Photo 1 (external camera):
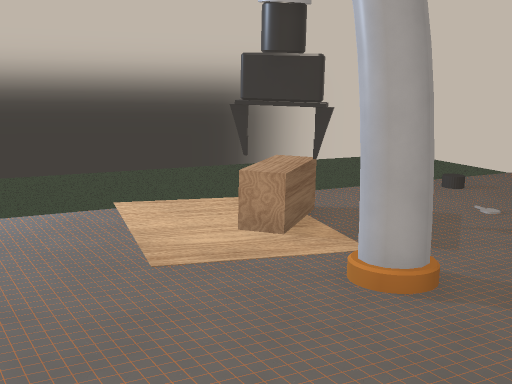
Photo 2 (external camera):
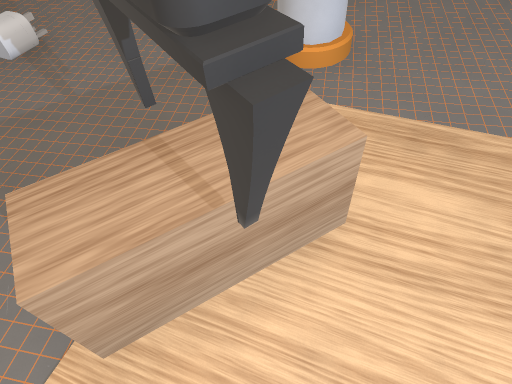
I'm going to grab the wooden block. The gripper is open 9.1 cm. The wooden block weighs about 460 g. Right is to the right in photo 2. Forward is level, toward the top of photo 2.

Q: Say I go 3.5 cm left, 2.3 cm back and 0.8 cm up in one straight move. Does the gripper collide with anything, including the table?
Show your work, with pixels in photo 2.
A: Path of the gripper's tip: [190, 153] to [93, 181]
Height above the table: 8.5 cm to 9.4 cm
Nothing is in the way.
Answer: No
